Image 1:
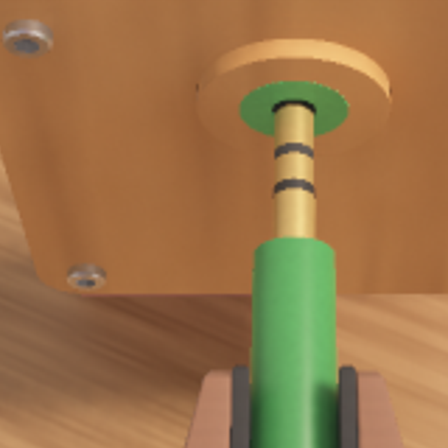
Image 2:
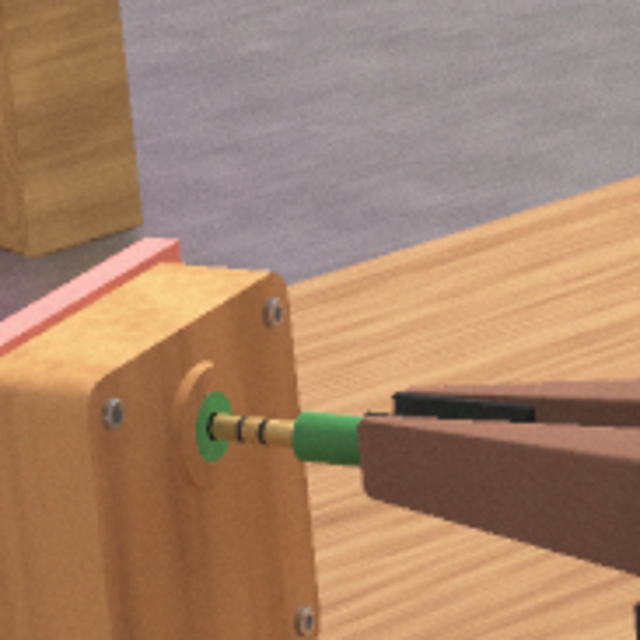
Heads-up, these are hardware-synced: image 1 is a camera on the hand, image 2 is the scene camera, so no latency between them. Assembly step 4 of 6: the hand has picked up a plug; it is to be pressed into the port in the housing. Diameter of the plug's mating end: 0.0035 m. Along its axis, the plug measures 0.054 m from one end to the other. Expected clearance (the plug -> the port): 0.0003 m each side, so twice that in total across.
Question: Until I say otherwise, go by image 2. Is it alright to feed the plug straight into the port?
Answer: Yes. It's lined up and straight, so push it straight in.
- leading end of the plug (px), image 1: (293, 111)
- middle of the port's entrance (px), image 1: (293, 110)
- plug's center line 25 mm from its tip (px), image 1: (293, 382)
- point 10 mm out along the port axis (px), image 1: (294, 210)
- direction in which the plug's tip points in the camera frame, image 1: [0.00, -0.79, 0.61]
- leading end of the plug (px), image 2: (215, 426)
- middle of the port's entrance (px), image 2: (214, 426)
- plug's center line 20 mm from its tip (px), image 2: (343, 440)
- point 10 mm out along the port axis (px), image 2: (277, 433)
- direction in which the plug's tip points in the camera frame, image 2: [-0.81, -0.06, 0.59]
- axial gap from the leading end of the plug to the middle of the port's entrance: 0.2 mm
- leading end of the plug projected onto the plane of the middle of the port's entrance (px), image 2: (214, 426)
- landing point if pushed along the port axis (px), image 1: (293, 110)
